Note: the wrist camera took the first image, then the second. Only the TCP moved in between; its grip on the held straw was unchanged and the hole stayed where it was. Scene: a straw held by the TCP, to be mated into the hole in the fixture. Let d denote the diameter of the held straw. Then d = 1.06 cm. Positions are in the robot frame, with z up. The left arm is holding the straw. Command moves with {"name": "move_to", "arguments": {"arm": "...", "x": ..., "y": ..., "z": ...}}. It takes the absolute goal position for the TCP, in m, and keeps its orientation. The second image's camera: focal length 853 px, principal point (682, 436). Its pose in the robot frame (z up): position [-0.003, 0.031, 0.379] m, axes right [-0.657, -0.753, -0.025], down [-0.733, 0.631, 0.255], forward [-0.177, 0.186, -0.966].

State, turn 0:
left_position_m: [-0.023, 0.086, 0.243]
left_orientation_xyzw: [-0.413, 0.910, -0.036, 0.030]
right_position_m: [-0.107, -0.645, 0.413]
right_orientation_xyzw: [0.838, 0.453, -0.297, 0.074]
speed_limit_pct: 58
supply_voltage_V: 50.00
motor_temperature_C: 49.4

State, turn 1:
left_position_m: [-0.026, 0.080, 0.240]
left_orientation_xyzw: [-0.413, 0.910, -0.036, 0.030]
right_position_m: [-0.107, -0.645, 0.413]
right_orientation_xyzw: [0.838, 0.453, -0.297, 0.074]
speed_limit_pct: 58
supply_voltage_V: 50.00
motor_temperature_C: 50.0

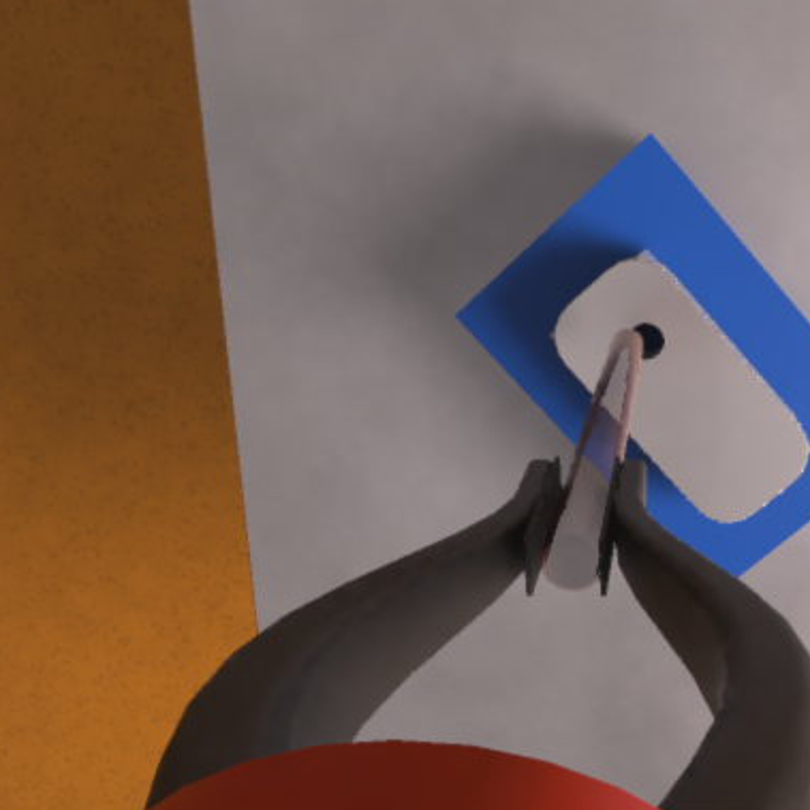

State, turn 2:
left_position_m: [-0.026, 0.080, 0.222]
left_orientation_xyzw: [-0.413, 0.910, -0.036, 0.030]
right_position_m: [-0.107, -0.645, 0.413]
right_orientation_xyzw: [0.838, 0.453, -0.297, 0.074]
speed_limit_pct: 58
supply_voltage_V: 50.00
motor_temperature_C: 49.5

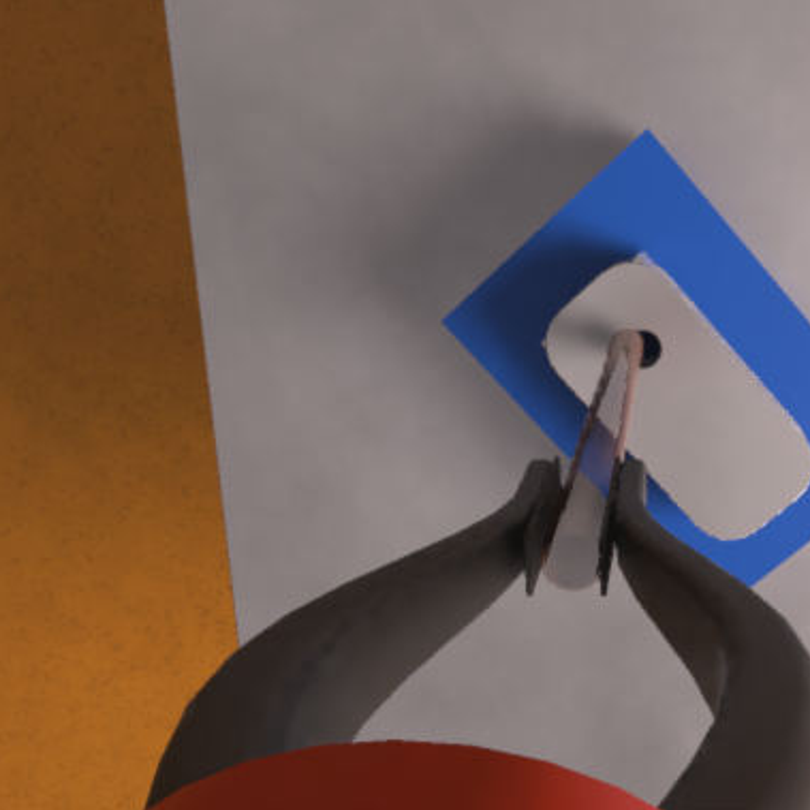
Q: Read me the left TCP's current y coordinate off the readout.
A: 0.080 m
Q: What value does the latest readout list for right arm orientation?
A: [0.838, 0.453, -0.297, 0.074]
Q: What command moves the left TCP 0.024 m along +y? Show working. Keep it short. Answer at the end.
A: Now at [-0.026, 0.080, 0.222]
Move by [0.000, 0.024, 0.000]
x: -0.026 + 0.000 = -0.026
y: 0.080 + 0.024 = 0.104
z: 0.222 + 0.000 = 0.222
Answer: {"name": "move_to", "arguments": {"arm": "left", "x": -0.026, "y": 0.104, "z": 0.222}}
